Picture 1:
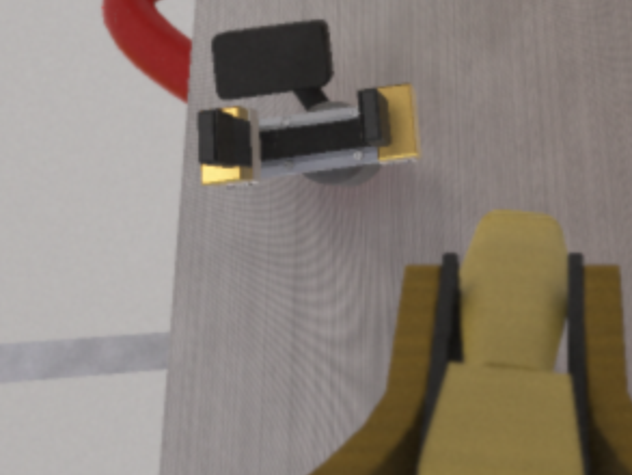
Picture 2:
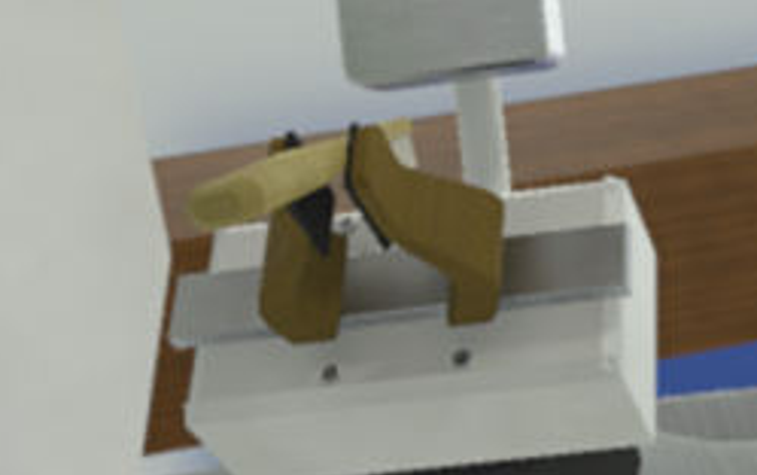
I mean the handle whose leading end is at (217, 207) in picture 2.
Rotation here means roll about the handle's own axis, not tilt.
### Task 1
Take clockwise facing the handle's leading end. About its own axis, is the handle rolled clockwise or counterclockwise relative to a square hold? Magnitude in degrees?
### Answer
Counterclockwise, 5°
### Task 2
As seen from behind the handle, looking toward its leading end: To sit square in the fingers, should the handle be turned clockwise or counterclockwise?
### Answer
Counterclockwise
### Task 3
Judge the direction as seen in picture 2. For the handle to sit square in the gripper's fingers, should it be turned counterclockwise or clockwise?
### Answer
Clockwise
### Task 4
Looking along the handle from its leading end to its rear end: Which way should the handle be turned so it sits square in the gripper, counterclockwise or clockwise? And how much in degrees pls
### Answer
Clockwise, 5°
